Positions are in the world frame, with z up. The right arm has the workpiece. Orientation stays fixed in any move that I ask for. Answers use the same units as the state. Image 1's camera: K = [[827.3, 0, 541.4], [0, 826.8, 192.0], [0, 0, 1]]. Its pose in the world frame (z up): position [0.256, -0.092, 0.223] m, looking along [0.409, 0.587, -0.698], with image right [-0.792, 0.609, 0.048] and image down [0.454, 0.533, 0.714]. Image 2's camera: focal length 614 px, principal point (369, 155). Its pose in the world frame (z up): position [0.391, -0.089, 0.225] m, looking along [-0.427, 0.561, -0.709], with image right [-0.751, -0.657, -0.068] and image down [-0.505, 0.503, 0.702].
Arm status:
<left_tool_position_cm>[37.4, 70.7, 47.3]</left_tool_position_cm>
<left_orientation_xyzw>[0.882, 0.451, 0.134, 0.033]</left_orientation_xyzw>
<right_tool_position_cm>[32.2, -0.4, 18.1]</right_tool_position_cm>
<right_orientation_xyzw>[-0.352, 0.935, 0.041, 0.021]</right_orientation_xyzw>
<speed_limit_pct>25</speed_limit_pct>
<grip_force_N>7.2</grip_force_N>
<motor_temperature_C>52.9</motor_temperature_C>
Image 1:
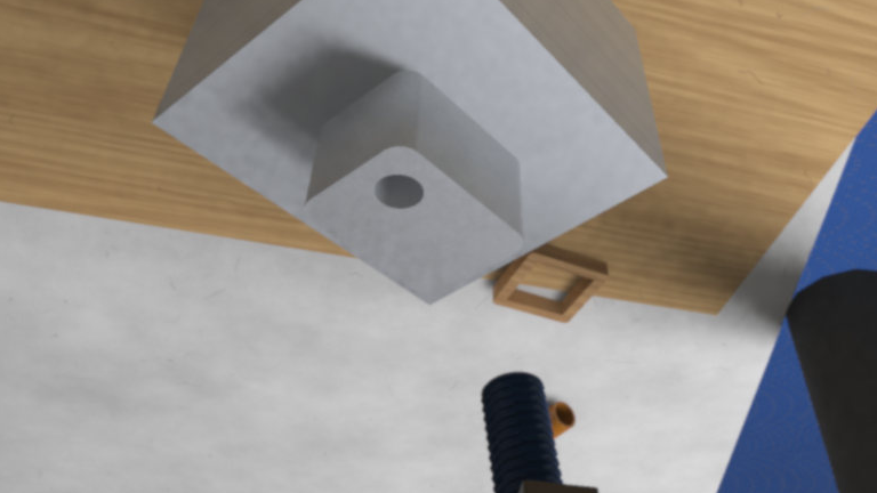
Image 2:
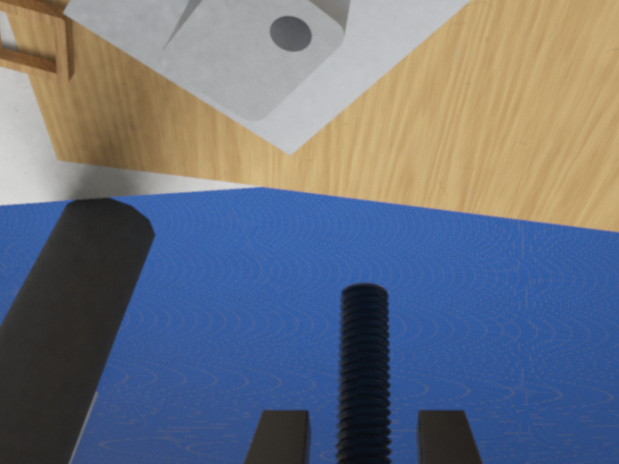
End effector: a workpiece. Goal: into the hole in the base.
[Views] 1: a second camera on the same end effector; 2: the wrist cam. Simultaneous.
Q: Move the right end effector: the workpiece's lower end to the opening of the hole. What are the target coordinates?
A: [35.2, -0.4, 11.9]

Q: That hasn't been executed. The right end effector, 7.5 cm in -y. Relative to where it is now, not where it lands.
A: [0.0, -7.5, 0.0]
